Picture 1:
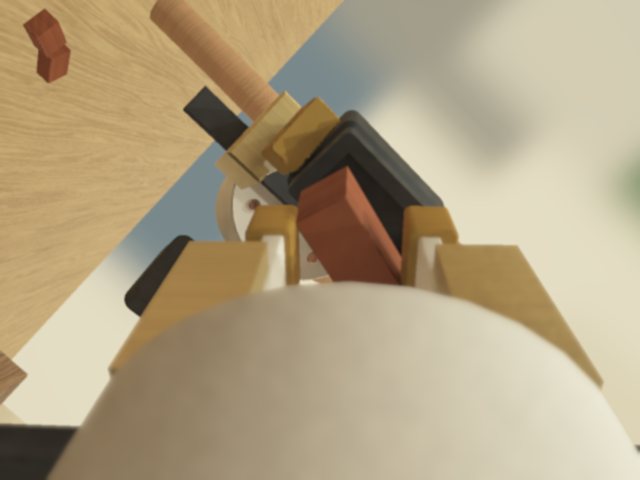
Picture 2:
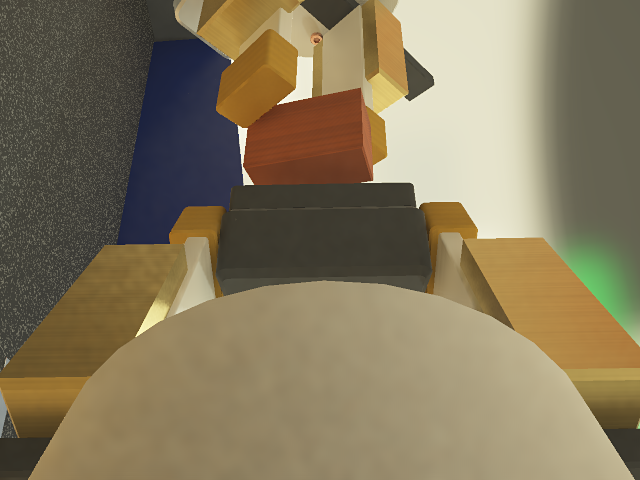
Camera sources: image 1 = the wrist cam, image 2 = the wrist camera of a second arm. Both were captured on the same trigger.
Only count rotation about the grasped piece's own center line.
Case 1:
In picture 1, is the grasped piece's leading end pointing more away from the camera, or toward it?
Away

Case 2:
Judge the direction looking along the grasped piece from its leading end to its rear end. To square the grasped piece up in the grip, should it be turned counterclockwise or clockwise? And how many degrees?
30° counterclockwise
